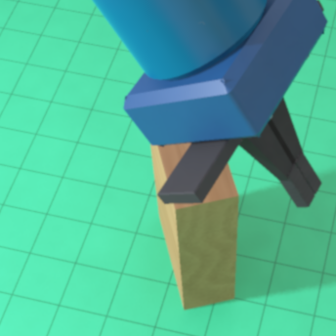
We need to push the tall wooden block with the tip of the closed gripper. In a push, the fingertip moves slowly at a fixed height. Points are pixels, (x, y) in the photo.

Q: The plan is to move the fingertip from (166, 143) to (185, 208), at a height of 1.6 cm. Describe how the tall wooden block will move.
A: It slides along with almost no turn.
